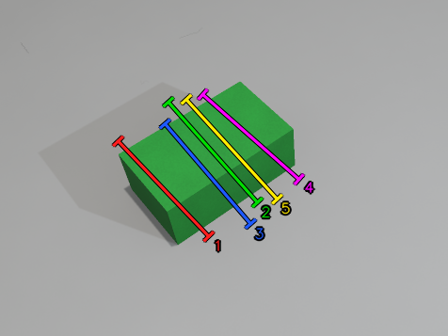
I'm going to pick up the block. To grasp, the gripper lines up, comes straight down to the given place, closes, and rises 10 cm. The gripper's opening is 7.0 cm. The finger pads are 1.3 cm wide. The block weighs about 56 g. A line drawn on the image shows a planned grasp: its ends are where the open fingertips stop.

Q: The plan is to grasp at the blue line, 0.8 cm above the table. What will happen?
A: It's held firmly, and lifts cleanly.
